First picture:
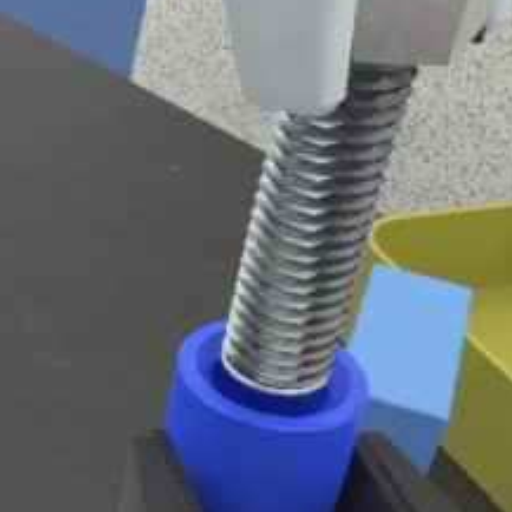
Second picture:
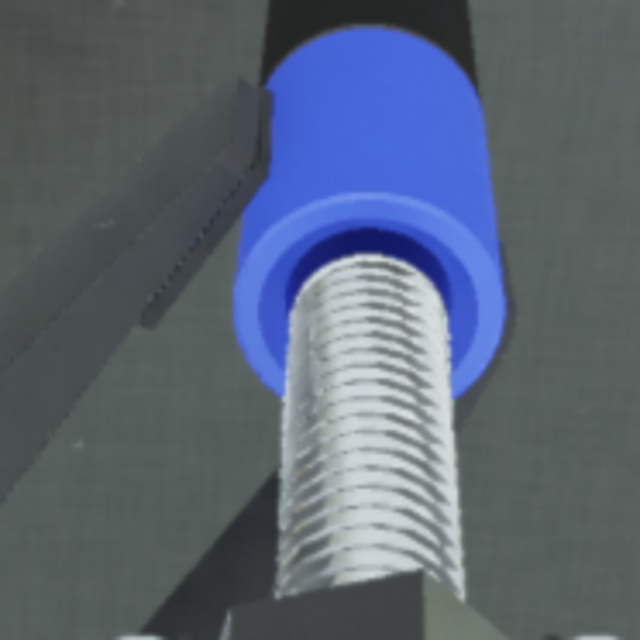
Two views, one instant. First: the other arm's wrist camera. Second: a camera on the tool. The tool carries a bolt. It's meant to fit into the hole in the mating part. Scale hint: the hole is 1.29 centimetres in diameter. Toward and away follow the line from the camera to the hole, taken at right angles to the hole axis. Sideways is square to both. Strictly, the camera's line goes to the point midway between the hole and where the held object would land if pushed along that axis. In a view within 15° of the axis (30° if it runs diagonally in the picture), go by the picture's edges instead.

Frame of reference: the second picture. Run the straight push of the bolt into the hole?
Yes. It's lined up and straight, so push it straight in.
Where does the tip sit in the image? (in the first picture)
(273, 366)
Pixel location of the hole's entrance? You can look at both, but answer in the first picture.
(272, 369)
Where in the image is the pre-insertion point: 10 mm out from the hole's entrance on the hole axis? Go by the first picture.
(291, 297)
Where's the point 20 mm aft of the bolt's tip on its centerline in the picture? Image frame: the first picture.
(312, 215)
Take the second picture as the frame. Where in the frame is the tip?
(368, 317)
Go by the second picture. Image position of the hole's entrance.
(368, 314)
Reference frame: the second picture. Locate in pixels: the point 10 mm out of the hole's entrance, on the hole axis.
(368, 388)
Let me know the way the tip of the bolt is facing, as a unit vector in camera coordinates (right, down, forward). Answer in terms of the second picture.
[0.00, -0.43, 0.90]
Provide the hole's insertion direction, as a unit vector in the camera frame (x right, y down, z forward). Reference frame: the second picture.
[0.00, -0.43, 0.90]
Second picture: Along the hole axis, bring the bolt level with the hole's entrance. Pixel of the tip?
(368, 314)
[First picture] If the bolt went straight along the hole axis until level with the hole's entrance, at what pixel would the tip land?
(272, 369)
